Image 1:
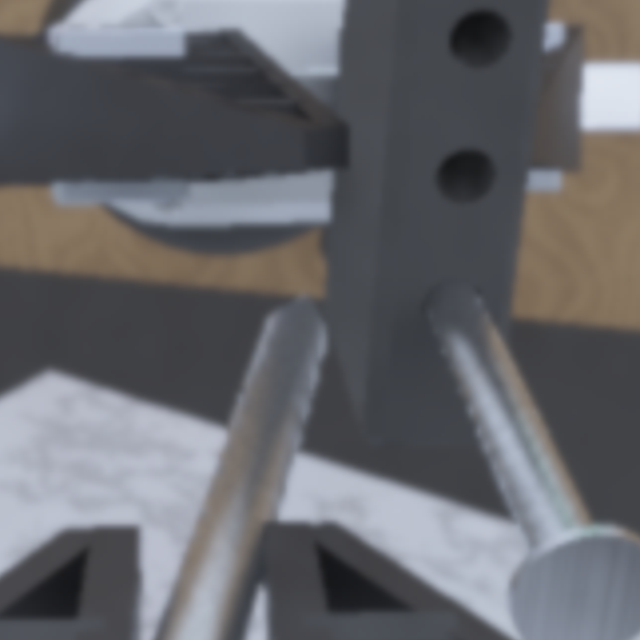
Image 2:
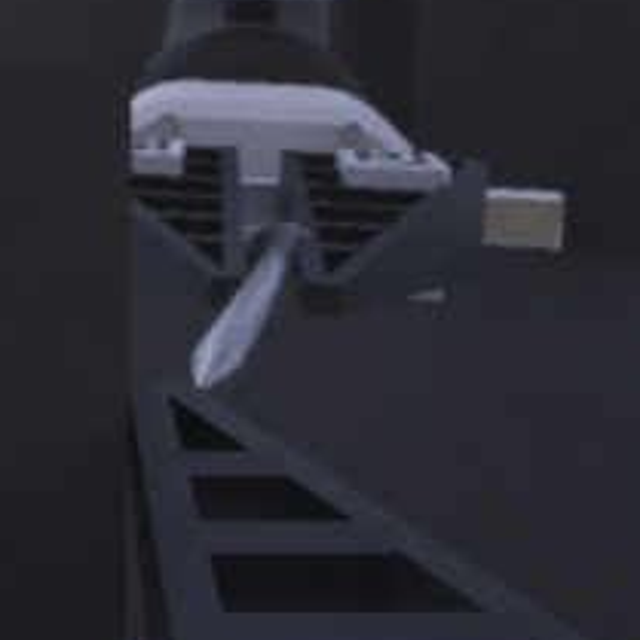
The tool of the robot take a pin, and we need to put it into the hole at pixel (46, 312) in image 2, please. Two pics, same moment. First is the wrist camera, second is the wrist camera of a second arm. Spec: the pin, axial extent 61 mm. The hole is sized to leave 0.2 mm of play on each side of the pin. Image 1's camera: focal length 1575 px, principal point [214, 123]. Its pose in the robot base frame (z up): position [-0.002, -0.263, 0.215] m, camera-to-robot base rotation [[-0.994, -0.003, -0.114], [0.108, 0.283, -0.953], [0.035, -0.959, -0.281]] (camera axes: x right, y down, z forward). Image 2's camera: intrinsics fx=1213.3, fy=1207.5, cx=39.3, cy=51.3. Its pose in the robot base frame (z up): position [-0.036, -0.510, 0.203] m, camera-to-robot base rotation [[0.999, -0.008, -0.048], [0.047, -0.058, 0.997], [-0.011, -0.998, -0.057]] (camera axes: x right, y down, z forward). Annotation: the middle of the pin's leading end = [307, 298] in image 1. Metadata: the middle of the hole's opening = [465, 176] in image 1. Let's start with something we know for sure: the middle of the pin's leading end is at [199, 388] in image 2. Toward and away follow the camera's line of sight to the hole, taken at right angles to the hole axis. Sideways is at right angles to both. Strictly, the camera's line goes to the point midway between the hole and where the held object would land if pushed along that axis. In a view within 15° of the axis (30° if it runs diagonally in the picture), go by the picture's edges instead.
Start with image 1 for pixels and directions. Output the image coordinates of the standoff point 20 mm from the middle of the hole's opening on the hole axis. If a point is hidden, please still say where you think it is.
[528, 289]
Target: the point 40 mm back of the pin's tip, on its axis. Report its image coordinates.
[231, 538]
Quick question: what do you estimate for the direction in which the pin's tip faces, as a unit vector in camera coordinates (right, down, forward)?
[0.18, -0.28, 0.94]
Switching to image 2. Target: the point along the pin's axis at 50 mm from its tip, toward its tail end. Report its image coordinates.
[271, 277]
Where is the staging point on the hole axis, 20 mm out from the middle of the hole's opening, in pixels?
[54, 289]
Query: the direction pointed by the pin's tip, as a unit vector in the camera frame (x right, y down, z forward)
[-0.33, 0.05, -0.94]
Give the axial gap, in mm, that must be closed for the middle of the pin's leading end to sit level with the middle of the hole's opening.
6.9 mm
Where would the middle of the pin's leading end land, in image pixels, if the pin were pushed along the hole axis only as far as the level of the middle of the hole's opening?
[205, 402]
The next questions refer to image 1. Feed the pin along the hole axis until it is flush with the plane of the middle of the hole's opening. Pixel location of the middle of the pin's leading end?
[295, 259]
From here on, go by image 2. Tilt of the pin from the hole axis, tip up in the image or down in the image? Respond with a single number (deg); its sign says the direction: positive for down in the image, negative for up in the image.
+7.5
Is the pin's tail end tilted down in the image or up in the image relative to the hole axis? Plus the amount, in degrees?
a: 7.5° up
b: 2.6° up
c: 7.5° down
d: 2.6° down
a
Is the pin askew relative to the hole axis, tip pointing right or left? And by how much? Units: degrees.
Left, 16.3°
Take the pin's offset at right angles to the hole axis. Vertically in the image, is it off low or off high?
Low
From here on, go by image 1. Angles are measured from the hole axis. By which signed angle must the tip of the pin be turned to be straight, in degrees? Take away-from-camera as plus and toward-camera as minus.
-14.0°
